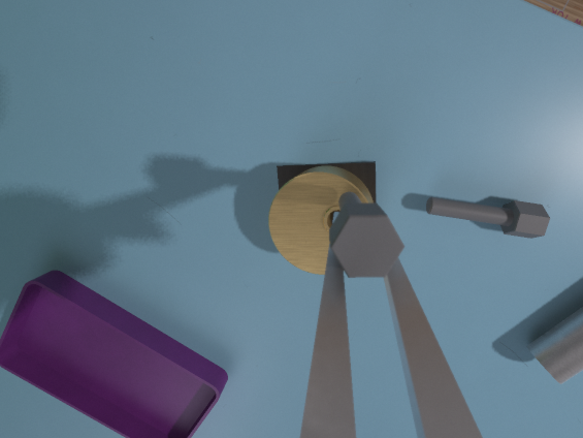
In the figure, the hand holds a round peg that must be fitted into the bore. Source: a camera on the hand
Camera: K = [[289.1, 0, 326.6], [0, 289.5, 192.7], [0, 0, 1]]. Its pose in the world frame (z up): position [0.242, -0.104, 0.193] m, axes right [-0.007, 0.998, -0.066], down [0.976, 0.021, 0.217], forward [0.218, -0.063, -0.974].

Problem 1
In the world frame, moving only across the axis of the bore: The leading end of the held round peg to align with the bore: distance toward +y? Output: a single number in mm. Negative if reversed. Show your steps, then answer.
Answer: Move to the right ≈ -1.4 mm, along [0.31, 0.95, 0.09]
Move further from the camera ≈ 15.3 mm, along [0.95, -0.31, -0.03]
y: -1.4 × 0.95 + 15.3 × -0.31 = -6.1 mm
=> -6.1

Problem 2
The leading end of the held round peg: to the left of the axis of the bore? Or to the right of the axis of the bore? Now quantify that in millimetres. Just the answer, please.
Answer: right, 1.4 mm

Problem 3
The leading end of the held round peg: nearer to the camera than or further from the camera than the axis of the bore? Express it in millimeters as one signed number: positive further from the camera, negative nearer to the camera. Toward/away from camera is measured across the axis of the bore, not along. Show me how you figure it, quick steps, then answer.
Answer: Leading end at [348, 201], bore at [338, 221]
Gap along the axis ≈ 7.8 mm
Pushed straight in, it lands at [350, 198]
Its miss has a component of 25.7 px nearer to the camera
Scale that way ≈ 1.68 px/mm
Offset = 25.7 / 1.68 = 15.3 mm
=> -15.3

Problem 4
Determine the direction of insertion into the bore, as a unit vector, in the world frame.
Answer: [-0.01, 0.09, -1.00]

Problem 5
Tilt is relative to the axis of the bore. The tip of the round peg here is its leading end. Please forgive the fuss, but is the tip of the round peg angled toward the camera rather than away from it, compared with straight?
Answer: No
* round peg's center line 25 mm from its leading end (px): [353, 212]
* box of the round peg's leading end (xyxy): [340, 193, 357, 210]
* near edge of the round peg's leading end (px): [351, 193]
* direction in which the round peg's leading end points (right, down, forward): [-0.01, -0.17, 0.99]
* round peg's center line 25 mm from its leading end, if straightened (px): [344, 215]
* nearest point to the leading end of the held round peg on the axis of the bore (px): [337, 226]
